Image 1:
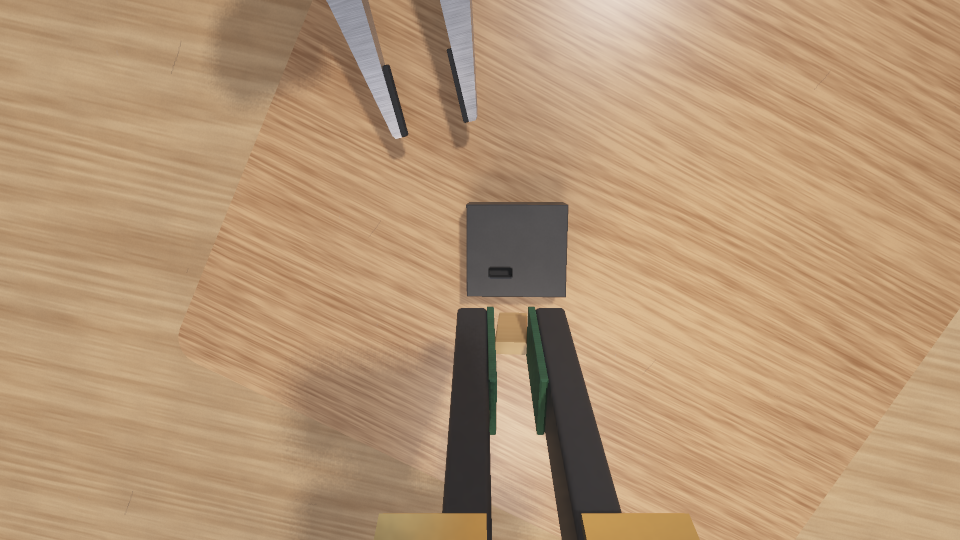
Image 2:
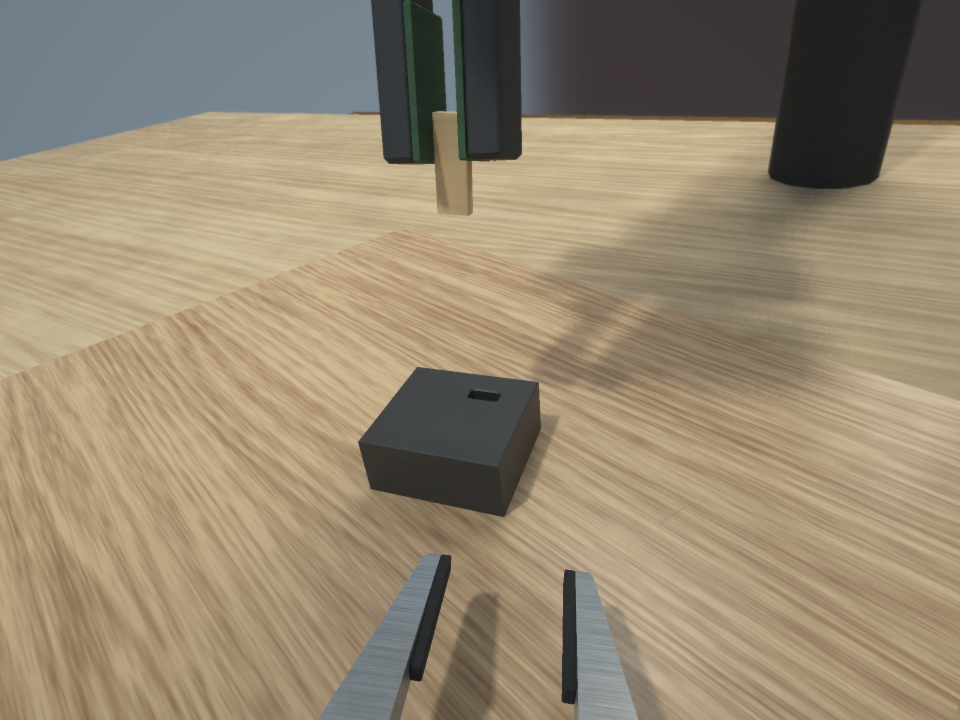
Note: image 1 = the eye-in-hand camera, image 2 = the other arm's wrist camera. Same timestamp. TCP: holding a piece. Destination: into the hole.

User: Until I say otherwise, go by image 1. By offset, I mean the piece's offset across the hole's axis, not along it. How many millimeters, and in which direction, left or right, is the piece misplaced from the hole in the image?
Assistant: 4.5 mm, right

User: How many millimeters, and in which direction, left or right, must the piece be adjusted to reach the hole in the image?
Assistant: 4.5 mm, left

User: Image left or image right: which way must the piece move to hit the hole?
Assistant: Image left

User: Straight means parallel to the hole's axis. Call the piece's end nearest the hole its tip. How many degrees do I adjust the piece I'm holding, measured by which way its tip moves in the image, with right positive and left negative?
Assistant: -3°

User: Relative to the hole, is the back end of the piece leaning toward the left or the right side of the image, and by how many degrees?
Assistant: Toward the left side, 3 degrees

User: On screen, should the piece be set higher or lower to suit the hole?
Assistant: higher

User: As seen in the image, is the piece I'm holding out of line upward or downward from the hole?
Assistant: downward

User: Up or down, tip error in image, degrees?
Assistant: Up 4°

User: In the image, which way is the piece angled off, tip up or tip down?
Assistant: Tip up

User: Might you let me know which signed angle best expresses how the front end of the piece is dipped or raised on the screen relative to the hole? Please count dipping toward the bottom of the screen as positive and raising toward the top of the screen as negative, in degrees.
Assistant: -4°
